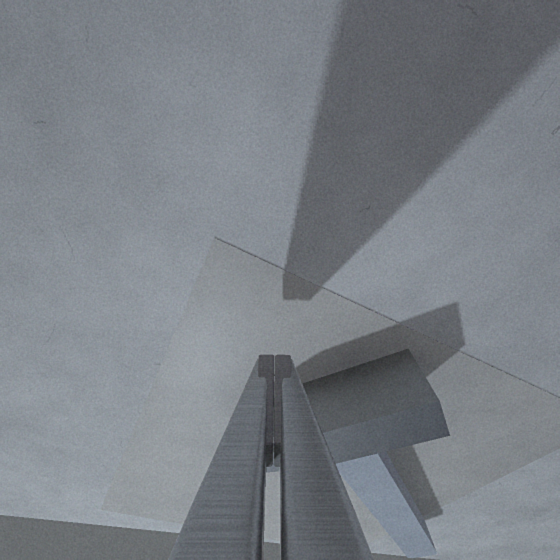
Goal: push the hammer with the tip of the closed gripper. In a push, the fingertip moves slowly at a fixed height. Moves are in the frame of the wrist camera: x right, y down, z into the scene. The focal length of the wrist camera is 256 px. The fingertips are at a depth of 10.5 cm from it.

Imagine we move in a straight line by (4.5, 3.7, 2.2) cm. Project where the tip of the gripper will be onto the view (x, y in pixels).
(366, 425)

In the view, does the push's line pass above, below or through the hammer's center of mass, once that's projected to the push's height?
Above it

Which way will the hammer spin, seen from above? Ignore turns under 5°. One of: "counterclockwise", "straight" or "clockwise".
clockwise

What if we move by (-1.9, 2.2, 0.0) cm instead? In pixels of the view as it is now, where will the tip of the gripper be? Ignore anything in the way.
(228, 419)

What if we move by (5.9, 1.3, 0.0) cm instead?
(418, 396)

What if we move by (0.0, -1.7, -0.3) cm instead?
(274, 324)

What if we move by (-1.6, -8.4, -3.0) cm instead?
(216, 114)

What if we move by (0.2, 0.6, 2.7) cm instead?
(279, 358)

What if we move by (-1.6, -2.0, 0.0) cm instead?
(236, 318)

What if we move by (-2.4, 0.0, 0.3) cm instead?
(218, 363)
